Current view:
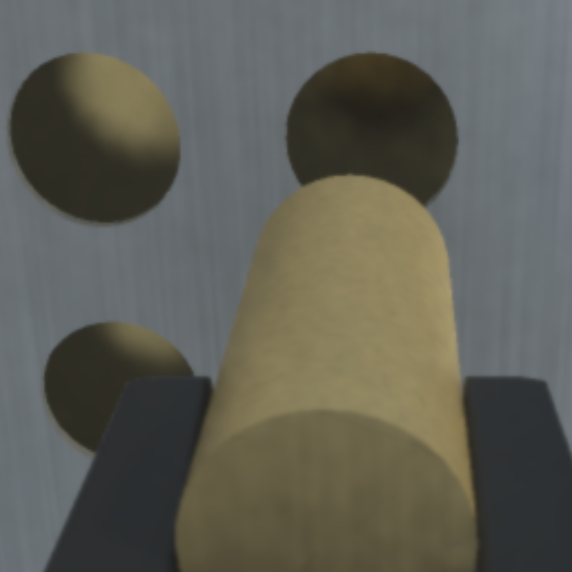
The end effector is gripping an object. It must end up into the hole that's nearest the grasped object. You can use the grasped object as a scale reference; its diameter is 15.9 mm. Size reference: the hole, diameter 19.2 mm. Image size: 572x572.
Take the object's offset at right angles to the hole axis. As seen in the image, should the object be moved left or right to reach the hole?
Right
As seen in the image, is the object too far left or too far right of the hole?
Too far left
